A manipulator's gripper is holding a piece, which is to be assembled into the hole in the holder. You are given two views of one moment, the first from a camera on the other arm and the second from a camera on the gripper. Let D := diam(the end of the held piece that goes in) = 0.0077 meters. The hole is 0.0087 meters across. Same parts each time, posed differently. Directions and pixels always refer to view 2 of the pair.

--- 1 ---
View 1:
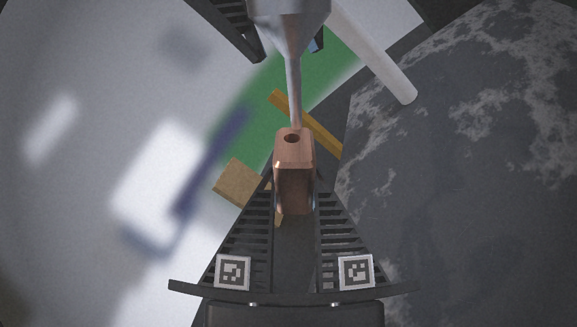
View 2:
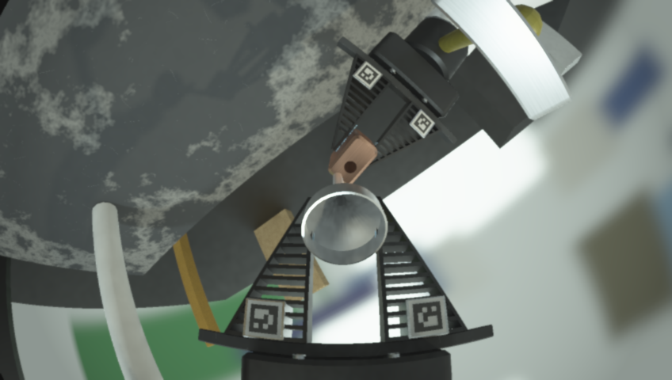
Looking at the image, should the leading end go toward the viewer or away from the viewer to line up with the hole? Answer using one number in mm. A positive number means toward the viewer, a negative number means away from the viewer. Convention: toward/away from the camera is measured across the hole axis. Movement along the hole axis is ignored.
+6.5

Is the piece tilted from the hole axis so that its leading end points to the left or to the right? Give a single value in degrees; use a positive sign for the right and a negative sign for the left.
-4

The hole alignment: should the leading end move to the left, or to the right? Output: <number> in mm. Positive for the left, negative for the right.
-8.8

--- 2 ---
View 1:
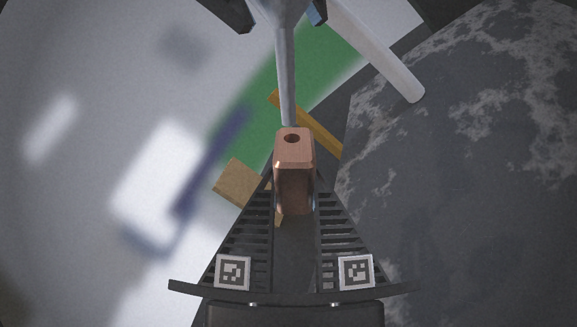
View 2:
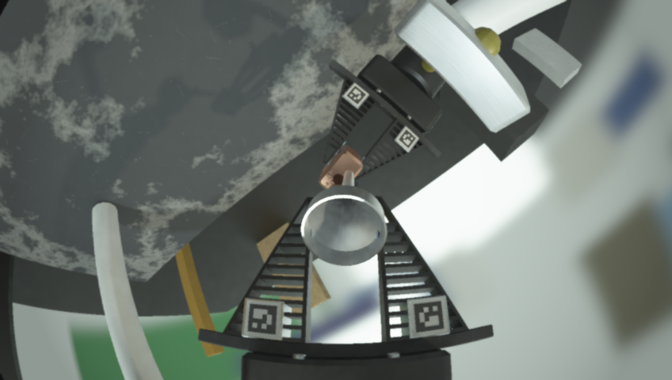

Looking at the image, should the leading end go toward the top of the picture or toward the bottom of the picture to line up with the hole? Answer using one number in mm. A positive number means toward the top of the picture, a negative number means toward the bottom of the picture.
-7.8

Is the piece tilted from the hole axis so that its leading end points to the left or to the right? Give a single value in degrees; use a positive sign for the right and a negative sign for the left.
+2

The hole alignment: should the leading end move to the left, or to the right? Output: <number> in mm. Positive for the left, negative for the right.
+7.8

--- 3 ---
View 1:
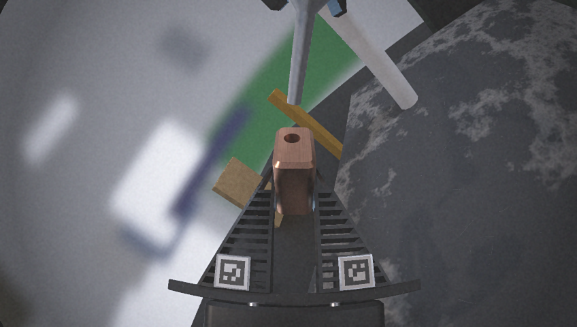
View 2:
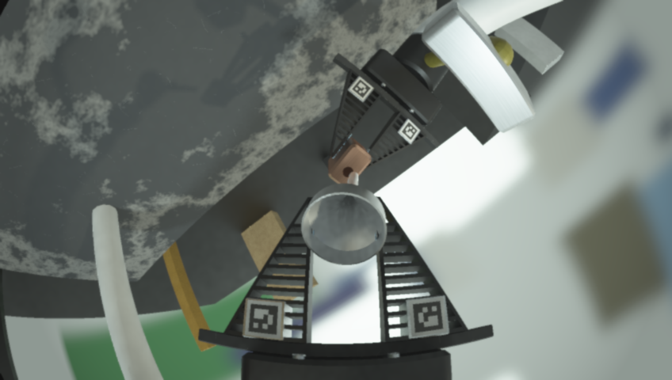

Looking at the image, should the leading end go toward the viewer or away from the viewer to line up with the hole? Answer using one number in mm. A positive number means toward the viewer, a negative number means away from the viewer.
-3.0

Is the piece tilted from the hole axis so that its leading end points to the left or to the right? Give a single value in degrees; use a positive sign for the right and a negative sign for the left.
+10

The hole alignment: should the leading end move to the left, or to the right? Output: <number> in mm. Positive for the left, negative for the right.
+3.0

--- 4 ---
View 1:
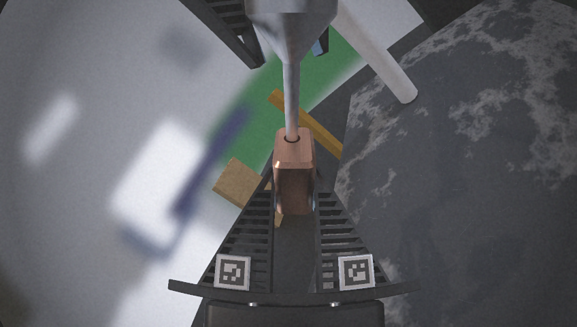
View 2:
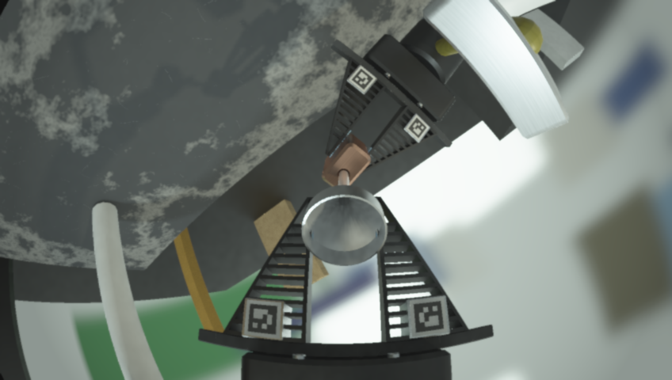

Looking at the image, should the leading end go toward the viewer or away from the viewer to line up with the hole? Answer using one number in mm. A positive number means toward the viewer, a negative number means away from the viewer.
0.0

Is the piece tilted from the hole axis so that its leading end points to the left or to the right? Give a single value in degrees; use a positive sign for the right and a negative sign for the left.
0

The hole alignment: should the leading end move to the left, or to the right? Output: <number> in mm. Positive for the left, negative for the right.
0.0

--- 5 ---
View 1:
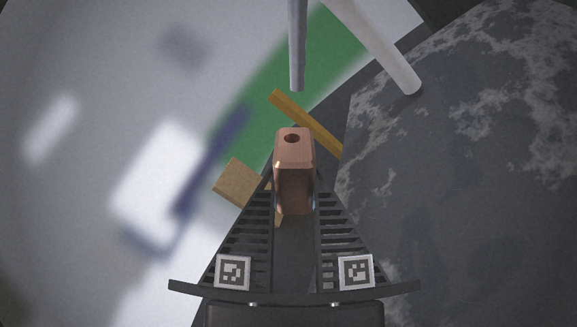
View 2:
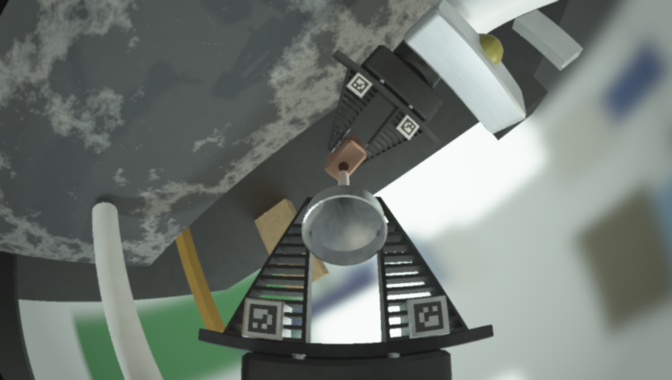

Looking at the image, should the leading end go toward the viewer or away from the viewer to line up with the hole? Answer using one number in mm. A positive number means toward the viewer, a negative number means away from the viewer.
-3.7

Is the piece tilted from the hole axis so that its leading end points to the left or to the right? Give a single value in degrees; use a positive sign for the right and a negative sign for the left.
0

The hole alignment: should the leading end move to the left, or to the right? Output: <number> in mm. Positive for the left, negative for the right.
0.0
